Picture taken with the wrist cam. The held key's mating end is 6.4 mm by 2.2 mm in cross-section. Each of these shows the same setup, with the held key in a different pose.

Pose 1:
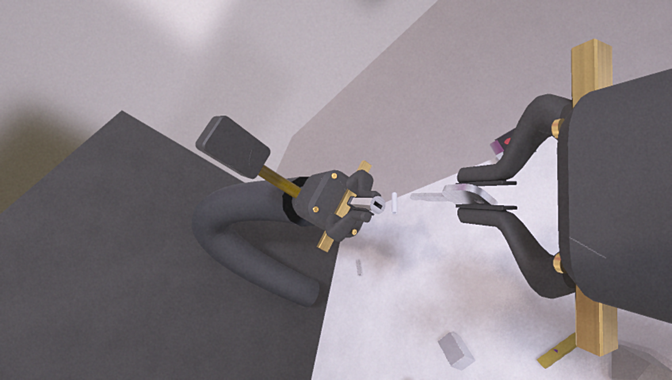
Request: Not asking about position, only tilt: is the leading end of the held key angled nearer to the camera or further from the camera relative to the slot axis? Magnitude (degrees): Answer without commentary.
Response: Further, 1°
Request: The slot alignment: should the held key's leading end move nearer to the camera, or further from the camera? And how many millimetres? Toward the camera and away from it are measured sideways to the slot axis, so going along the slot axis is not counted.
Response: Nearer, 6 mm
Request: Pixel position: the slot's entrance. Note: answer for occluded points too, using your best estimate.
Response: [377, 205]

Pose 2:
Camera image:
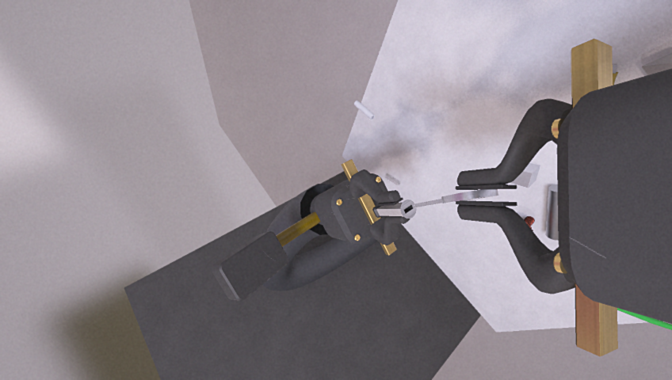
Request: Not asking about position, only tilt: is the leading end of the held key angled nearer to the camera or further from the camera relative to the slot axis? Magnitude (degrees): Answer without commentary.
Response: Further, 2°
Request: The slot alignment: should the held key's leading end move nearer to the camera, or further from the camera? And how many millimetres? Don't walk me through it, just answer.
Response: Further, 3 mm
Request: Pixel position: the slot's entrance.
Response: [408, 209]

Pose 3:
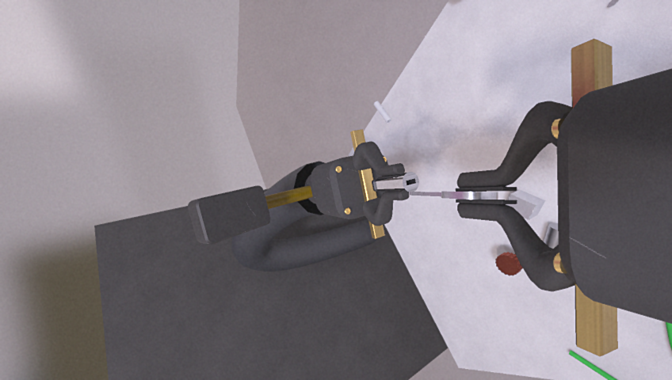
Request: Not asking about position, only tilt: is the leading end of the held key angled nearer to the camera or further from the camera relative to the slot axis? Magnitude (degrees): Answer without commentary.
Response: 0°
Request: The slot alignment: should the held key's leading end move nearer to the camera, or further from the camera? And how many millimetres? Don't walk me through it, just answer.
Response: Further, 1 mm
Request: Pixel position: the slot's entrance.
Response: [410, 181]
